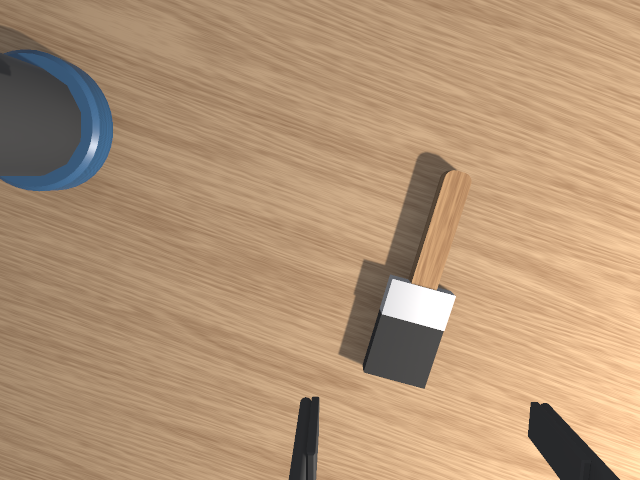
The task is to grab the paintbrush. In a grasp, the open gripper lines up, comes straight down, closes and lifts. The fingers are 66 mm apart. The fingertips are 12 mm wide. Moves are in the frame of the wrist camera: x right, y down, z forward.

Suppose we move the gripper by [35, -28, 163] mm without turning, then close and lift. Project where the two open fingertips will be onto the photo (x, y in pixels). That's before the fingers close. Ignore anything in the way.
[369, 278] and [464, 280]

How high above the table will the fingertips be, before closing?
3 mm

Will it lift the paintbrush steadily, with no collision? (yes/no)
yes
